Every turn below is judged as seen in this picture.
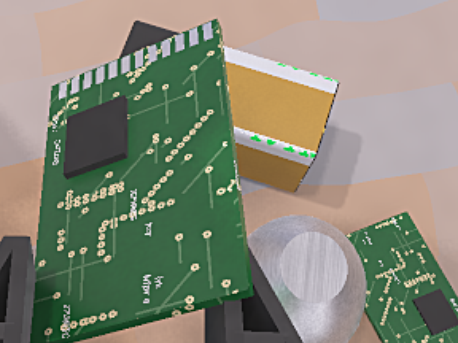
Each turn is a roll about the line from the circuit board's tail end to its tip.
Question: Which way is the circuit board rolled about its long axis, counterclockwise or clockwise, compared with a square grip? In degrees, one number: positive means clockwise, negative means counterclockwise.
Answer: -28.3
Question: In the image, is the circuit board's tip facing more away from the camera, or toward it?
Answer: away
